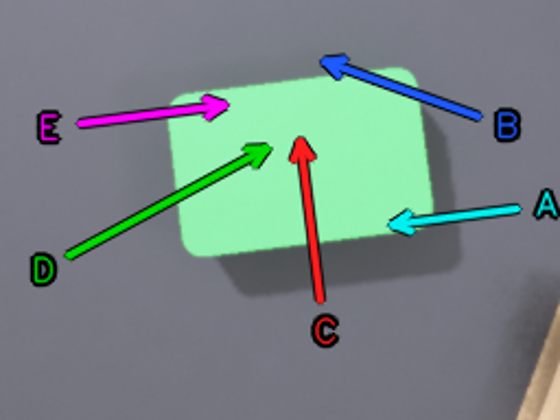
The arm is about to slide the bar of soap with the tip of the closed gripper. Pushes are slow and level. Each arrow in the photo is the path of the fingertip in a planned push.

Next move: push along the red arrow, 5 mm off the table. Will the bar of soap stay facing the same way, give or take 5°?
Yes.
